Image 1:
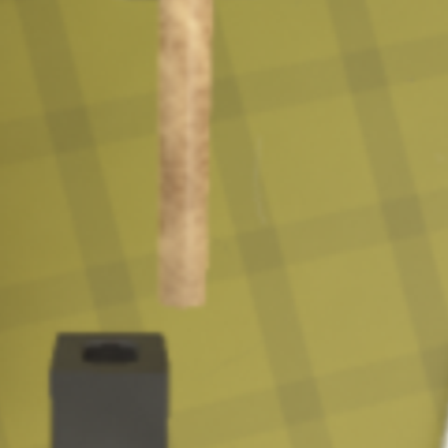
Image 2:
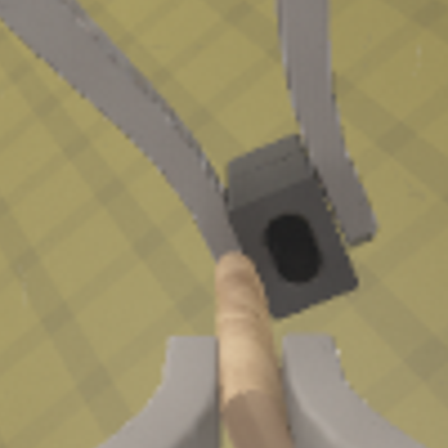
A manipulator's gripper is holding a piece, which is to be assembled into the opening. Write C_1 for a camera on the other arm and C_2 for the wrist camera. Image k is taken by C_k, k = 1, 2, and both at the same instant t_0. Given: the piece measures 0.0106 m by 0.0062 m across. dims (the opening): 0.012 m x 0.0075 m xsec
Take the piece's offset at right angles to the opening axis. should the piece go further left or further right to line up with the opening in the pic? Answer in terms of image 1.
further left

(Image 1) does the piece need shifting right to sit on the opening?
no
